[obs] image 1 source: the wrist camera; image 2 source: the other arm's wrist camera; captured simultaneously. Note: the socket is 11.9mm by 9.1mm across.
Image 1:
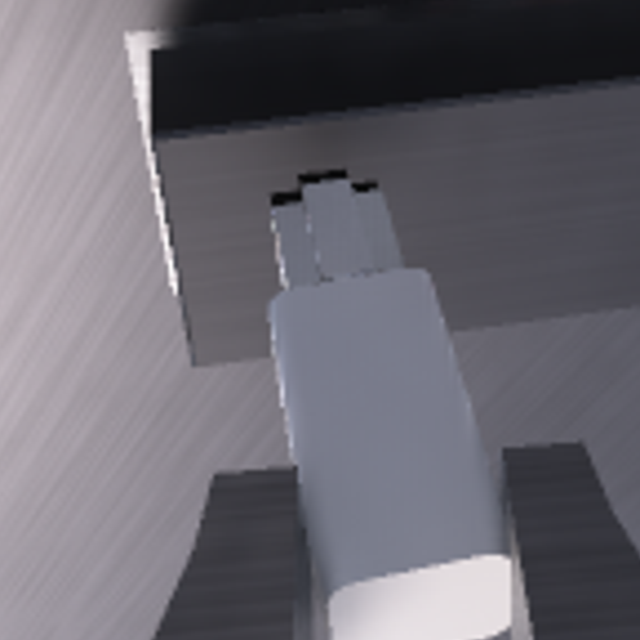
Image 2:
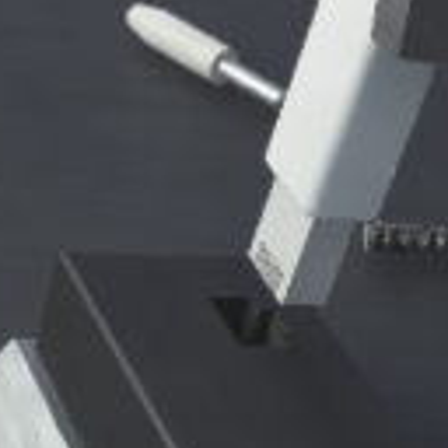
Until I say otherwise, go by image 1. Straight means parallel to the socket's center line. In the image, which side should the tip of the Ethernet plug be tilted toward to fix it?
Right
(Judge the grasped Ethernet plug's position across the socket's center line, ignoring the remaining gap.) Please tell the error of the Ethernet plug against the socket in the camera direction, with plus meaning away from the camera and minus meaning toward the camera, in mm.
-4 mm
